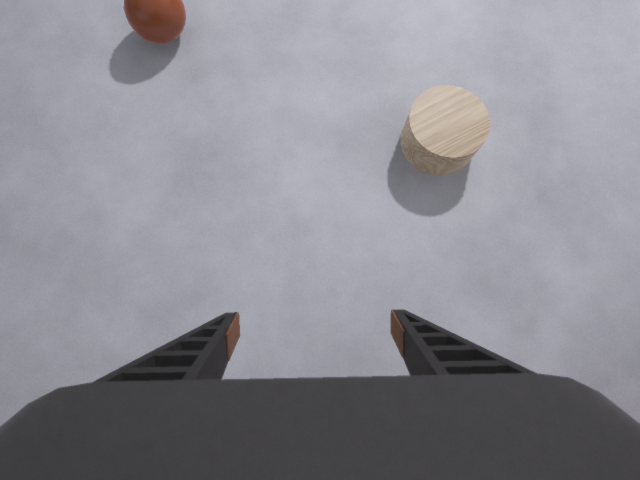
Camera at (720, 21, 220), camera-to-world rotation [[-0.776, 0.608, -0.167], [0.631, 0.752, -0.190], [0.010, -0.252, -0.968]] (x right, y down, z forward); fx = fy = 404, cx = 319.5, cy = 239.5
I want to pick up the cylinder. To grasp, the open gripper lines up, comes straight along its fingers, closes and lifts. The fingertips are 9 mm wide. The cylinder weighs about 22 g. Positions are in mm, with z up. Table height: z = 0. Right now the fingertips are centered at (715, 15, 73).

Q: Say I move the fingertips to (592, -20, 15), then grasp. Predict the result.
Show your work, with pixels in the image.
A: Open fingertips: (398, 139) and (493, 138)
Their height above the table: 15 mm
Way in: clear.
The fingers overlap it by 12 mm from their tips.
Width at the pads: 43 mm
Once gripped, the pads press on it about 5° from head-on.
Weight: about 22 g
Center of mass: (443, 131)
The pads can hold that.
Answer: It's held firmly, and lifts cleanly.
